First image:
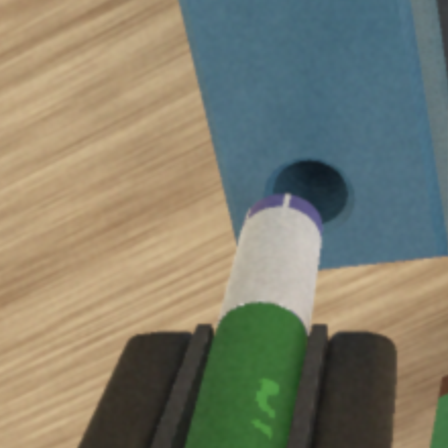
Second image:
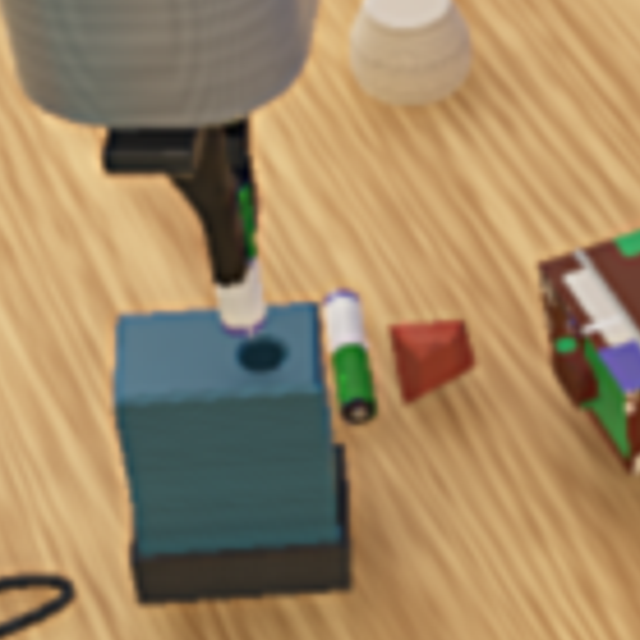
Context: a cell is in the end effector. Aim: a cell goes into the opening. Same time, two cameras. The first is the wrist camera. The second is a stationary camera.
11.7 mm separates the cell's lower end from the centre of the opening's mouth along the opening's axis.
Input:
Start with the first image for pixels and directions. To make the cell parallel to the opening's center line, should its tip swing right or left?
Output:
right
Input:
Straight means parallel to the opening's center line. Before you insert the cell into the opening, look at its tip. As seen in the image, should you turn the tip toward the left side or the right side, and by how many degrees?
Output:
The right side, 2.4 degrees
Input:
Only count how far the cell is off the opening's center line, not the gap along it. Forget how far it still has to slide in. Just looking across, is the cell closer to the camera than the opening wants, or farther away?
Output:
closer
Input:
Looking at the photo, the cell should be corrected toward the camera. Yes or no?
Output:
No
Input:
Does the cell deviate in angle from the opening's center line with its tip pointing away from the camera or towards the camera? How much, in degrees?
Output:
away, 0.9°
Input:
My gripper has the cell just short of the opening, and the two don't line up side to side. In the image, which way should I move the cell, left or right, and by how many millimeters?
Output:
Right, 3 mm
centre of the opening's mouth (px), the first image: (309, 197)
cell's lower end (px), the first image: (283, 226)
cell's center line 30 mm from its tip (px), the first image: (251, 393)
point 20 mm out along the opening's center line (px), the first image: (288, 285)
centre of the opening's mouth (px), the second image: (261, 353)
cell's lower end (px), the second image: (243, 323)
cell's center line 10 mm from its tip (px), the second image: (239, 292)
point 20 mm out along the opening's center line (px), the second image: (254, 293)
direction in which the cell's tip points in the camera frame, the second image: [0.02, 0.75, 0.66]
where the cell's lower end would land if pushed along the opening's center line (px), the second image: (248, 358)
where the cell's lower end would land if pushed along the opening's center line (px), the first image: (296, 179)
